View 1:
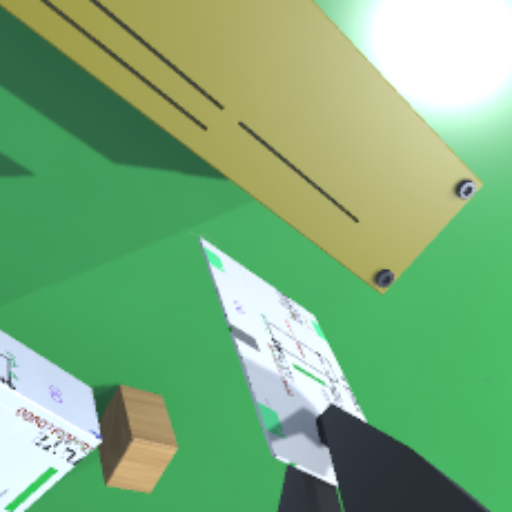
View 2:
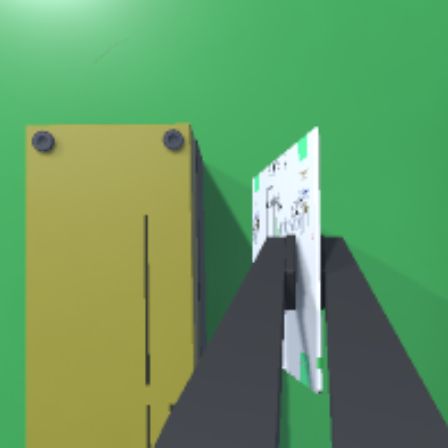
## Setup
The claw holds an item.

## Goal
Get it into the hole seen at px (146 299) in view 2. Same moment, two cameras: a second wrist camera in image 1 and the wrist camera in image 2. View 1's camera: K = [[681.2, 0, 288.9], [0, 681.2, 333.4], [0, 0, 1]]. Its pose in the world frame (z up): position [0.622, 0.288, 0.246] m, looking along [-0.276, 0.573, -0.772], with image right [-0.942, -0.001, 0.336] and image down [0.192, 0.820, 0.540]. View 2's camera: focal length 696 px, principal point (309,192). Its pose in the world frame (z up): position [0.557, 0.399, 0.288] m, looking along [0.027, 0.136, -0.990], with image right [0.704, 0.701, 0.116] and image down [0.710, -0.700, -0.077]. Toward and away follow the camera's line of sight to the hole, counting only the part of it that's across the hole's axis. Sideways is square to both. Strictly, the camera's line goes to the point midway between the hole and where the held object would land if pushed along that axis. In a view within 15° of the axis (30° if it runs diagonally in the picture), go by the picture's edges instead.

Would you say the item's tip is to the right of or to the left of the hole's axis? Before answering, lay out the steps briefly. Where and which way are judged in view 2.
Tip at (253,262), hole at (146,299)
Gap along the axis ≈ 3.1 mm
Pushed straight in, it lands at (252,262)
Its miss has a component of 105.6 px to the right
Scale that way ≈ 3.13 px/mm
Offset = 105.6 / 3.13 = 33.7 mm
Answer: Right
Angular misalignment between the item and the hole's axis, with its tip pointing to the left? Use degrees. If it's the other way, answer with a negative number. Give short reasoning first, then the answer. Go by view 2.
Tip at (253,262)
50 mm back along its center line: (283,260)
If it were straight, that would be at (260,267)
The difference has a component of 23.3 px to the right
At about 3.97 px/mm, that's 23.3 / 3.97 = 5.9 mm
Its tail end leans asin(5.9 / 50) = 7° that way, so its tip points to the left
Answer: 7
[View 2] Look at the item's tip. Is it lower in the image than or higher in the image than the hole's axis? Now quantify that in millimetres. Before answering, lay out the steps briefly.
Tip at (253,262), hole at (146,299)
Gap along the axis ≈ 3.1 mm
Pushed straight in, it lands at (252,262)
Its miss has a component of 36.5 px toward the top of the picture
Scale that way ≈ 3.1 px/mm
Offset = 36.5 / 3.1 = 11.8 mm
Answer: Higher, 11.8 mm
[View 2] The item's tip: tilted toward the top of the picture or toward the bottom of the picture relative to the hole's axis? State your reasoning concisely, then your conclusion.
Tip at (253,262)
50 mm back along its center line: (283,260)
If it were straight, that would be at (260,267)
The difference has a component of 6.7 px toward the top of the picture
At about 3.97 px/mm, that's 6.7 / 3.97 = 1.7 mm
Its tail end leans asin(1.7 / 50) = 2° that way, so its tip points toward the bottom of the picture
Answer: Down
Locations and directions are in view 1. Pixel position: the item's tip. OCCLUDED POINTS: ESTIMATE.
(260,279)
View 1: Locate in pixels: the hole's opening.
(303,176)
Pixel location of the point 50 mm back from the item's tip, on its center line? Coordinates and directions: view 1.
(305,385)
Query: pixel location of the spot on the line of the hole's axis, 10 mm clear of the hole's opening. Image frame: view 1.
(315,188)
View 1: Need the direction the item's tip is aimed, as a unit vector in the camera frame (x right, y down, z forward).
[-0.28, -0.63, 0.72]
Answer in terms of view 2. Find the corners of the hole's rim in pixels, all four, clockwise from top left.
(143,218), (147,218), (149,381), (145,382)
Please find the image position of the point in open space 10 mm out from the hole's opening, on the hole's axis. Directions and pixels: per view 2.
(143,302)
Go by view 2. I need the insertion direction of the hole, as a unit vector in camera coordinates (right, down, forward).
[-0.12, 0.08, 0.99]
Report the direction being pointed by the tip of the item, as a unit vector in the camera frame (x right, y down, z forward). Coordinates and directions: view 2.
[-0.23, 0.11, 0.97]
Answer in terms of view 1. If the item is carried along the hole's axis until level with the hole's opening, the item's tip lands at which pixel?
(257,275)
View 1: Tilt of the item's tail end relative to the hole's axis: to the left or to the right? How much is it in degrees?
Left, 6°
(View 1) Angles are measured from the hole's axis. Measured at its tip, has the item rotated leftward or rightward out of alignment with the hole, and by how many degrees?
Rightward, 6°
